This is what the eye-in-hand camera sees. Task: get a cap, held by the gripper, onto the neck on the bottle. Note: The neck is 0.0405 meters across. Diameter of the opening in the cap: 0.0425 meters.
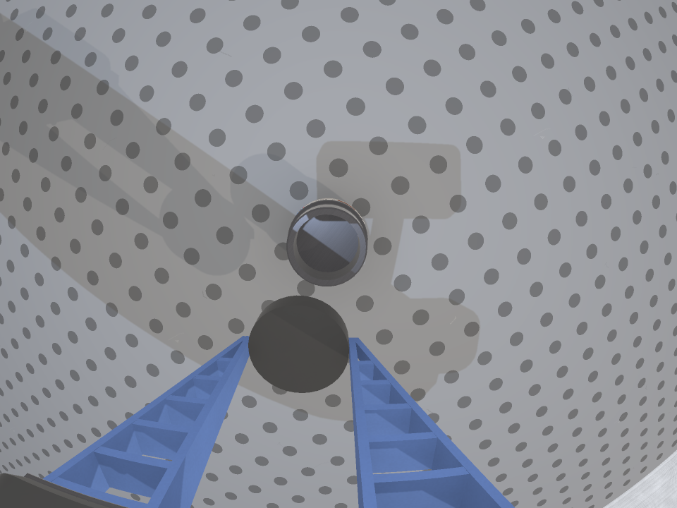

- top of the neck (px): [326, 247]
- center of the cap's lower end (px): [300, 339]
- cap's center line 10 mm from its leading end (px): [298, 349]
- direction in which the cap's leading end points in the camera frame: [0.02, -0.23, 0.97]
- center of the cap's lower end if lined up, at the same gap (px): [325, 255]
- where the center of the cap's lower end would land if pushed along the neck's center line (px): [303, 325]
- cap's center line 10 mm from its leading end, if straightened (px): [298, 349]
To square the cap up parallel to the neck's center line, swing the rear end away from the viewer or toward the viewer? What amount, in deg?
toward, 2 degrees
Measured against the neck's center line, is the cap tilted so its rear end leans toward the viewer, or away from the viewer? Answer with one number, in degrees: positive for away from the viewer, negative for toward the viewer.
2
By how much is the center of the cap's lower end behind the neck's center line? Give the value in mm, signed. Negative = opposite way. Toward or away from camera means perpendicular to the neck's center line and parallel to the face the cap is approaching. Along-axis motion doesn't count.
43.2
